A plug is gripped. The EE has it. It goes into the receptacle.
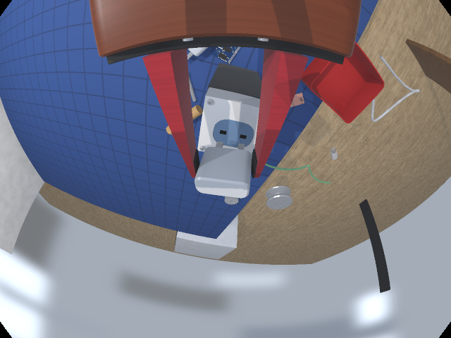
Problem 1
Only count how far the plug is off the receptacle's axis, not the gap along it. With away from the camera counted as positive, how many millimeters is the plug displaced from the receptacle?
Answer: 3.4 mm

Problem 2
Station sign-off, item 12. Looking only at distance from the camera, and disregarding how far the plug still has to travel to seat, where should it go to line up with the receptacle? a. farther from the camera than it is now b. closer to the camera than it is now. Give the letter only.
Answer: b

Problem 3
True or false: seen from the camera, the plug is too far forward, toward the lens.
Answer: False

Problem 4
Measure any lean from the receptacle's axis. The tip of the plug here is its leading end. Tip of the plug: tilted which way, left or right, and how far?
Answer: 5° to the right

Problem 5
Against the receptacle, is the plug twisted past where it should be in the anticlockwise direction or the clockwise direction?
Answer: anticlockwise

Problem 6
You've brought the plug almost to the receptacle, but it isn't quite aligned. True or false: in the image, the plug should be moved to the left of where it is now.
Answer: False

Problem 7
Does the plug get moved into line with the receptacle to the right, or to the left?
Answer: right

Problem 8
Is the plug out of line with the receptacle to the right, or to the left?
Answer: left
